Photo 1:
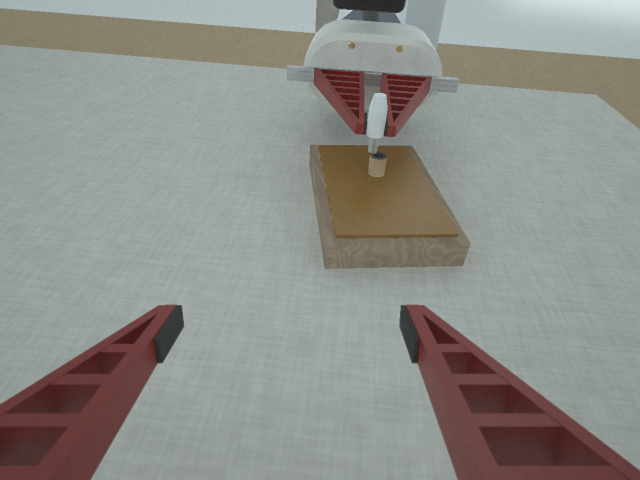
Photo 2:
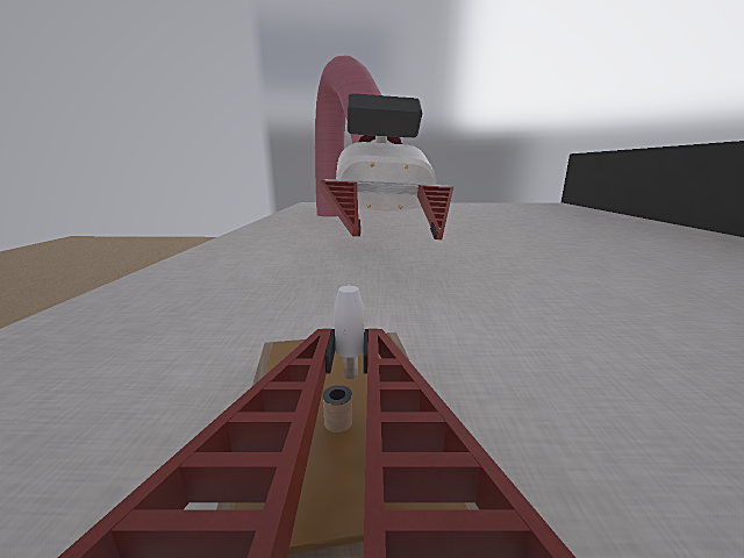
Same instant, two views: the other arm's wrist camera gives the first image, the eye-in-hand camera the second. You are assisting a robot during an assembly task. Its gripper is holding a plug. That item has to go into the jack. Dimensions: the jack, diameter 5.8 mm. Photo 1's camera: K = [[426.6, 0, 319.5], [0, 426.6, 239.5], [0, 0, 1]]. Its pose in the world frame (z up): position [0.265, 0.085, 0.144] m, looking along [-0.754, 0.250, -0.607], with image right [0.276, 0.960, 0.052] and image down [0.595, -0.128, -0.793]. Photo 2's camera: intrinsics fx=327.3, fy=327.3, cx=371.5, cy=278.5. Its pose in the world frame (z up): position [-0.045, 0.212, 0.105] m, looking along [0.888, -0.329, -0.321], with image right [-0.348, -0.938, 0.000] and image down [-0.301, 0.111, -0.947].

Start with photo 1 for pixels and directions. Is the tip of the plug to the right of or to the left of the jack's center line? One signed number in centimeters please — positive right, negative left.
-0.40
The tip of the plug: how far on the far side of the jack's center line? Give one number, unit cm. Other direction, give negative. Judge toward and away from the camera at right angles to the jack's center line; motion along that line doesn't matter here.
-0.54
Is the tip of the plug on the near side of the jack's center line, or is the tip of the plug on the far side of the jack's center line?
Near side
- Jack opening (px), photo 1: (378, 155)
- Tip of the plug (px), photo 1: (372, 152)
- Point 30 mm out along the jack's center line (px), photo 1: (385, 106)
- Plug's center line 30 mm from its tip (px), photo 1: (379, 101)
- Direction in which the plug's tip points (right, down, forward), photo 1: [-0.05, 0.79, 0.61]
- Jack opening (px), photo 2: (337, 394)
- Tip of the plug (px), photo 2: (350, 376)
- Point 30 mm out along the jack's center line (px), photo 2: (334, 317)
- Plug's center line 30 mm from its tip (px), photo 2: (348, 299)
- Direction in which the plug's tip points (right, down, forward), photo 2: [0.00, 0.95, 0.32]
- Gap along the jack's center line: 0.41 cm
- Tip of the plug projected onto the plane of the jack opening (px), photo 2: (350, 385)
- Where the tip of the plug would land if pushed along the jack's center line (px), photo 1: (371, 158)
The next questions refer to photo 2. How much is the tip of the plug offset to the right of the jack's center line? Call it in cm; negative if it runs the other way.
0.50
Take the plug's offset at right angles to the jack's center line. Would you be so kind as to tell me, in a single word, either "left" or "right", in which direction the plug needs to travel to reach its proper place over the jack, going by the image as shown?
left
